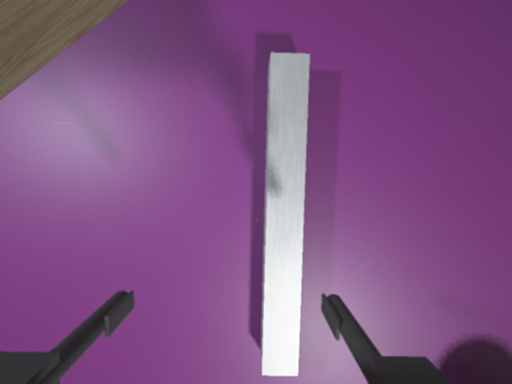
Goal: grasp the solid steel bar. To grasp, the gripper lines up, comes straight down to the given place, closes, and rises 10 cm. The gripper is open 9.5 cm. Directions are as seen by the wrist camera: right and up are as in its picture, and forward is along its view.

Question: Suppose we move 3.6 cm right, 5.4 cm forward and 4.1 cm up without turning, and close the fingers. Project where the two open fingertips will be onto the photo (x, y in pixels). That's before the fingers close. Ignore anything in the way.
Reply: [219, 211] and [352, 214]

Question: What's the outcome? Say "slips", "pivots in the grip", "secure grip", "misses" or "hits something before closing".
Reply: misses

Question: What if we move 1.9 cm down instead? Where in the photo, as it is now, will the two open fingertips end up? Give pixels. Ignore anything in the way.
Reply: [134, 336] and [321, 339]
